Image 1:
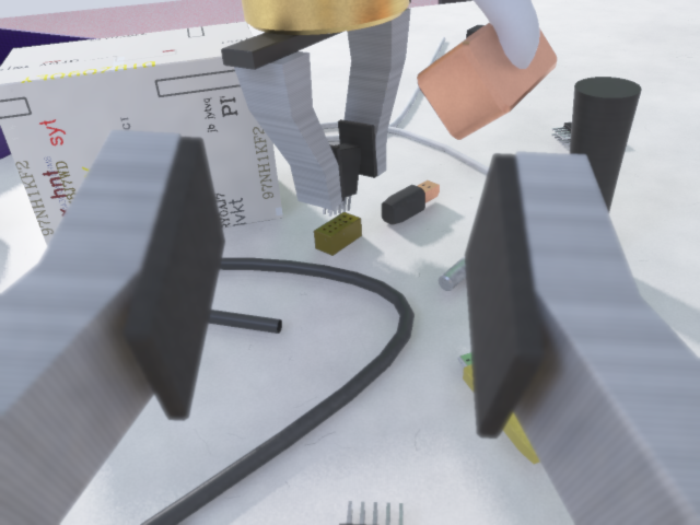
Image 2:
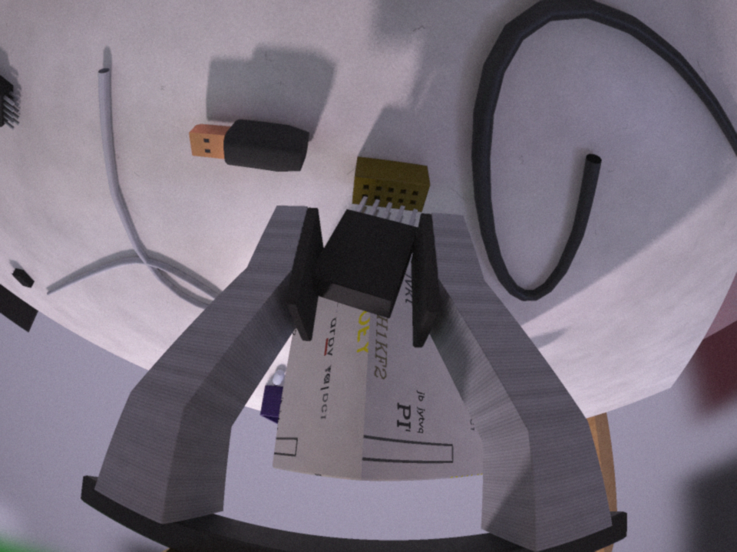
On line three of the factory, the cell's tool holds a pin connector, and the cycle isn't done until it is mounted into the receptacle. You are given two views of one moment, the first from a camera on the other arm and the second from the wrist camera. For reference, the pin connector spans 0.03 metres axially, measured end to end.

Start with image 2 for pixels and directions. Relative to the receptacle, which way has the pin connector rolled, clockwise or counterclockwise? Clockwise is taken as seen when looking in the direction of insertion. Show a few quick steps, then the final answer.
Across its tip, its midline runs from (363, 202) to (416, 215)
Matched to the receptacle, that would run from (363, 200) to (416, 217)
So it's rolled about 5° counterclockwise
=> Counterclockwise

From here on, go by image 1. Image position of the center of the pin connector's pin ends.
(336, 212)

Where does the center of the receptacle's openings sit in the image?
(337, 223)

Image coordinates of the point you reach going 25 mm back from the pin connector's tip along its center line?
(341, 157)

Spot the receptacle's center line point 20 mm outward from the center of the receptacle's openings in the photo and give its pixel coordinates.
(334, 184)

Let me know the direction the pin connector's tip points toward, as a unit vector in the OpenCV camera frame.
[-0.10, 0.93, 0.35]

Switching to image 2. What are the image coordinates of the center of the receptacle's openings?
(390, 195)

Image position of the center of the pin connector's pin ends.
(389, 209)

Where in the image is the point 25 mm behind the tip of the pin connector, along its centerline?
(357, 280)

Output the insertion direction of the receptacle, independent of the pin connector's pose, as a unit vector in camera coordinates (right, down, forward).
[0.05, -0.79, 0.61]

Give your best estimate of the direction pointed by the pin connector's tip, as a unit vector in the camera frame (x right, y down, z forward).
[0.32, -0.75, 0.58]

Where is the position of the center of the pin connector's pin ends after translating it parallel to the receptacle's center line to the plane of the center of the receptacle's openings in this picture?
(389, 195)

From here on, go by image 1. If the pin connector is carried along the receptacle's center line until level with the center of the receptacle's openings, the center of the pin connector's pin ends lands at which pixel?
(337, 223)
